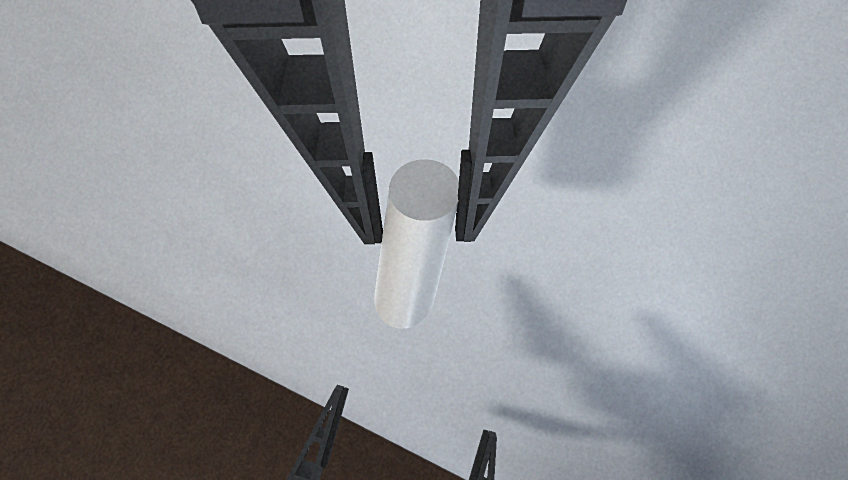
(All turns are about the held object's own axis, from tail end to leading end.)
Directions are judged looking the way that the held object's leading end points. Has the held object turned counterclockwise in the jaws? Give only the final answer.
no

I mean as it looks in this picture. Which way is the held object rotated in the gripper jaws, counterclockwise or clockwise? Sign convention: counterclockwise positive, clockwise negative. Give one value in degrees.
-11

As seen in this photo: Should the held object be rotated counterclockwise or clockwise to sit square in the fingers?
counterclockwise

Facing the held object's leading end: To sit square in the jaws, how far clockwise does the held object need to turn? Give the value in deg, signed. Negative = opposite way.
11

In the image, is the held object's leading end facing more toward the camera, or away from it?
away
